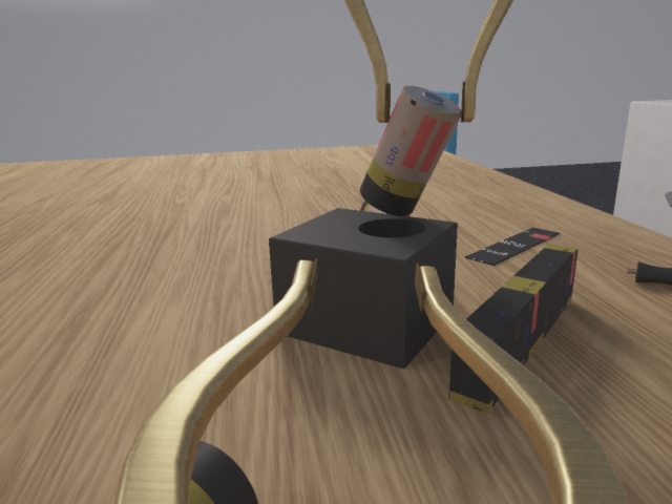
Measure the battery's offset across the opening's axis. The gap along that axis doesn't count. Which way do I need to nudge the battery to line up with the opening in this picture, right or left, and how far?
Right, 2.9 mm
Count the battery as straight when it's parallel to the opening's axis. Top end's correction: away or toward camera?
away
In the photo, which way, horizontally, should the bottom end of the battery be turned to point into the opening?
Right
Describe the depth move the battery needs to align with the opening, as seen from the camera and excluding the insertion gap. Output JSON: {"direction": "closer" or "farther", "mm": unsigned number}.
{"direction": "closer", "mm": 22.9}
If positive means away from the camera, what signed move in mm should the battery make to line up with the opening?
-22.9 mm
